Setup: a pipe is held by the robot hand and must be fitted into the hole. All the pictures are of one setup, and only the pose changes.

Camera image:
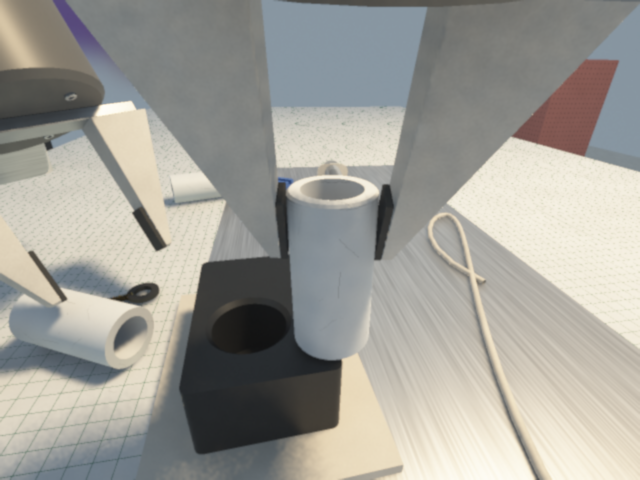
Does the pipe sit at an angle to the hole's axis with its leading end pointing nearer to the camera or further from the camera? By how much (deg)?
further, 1 degree
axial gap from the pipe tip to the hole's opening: 2 mm

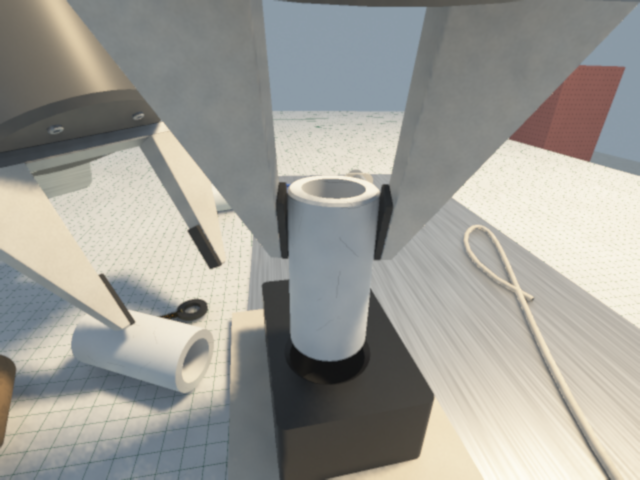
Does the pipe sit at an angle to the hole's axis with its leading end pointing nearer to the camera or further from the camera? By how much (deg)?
0 degrees
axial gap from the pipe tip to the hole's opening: 9 mm

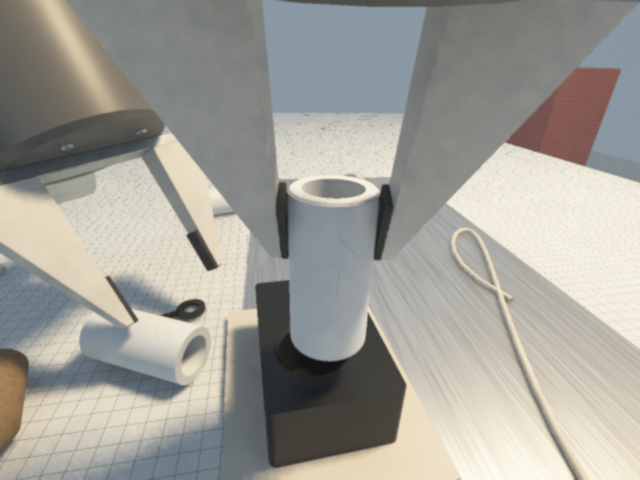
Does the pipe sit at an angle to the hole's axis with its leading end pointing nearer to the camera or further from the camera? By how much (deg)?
0 degrees
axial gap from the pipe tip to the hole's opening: 18 mm

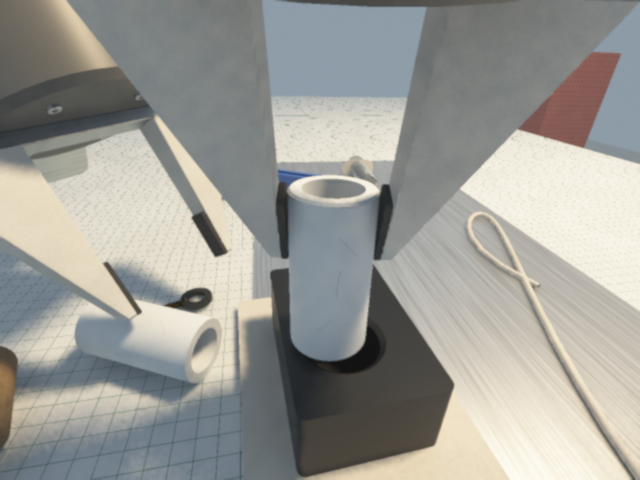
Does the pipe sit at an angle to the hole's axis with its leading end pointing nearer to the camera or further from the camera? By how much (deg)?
nearer, 2 degrees
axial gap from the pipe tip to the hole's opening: 3 mm

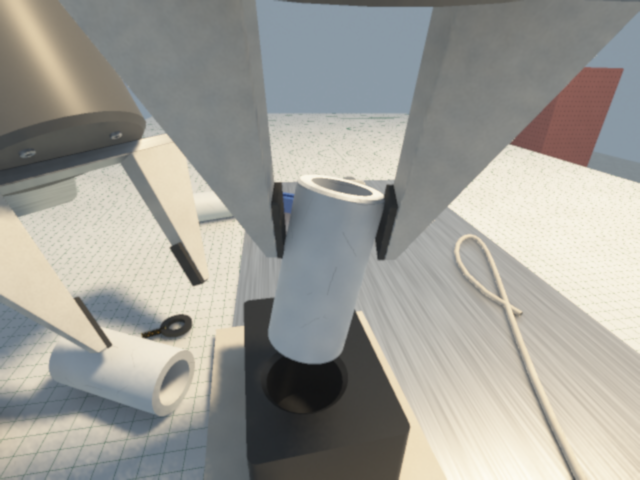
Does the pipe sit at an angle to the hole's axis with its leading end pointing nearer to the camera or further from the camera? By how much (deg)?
nearer, 6 degrees
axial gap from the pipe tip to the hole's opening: 18 mm
